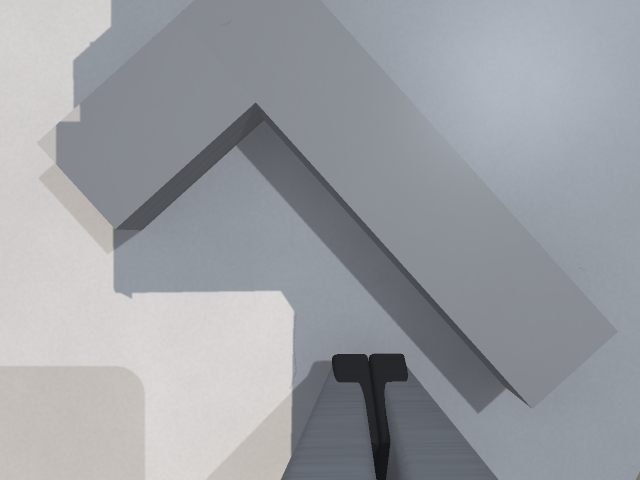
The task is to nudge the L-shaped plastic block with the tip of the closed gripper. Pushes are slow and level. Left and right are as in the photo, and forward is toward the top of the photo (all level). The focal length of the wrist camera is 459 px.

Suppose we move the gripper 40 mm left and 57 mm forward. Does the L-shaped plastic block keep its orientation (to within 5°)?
No
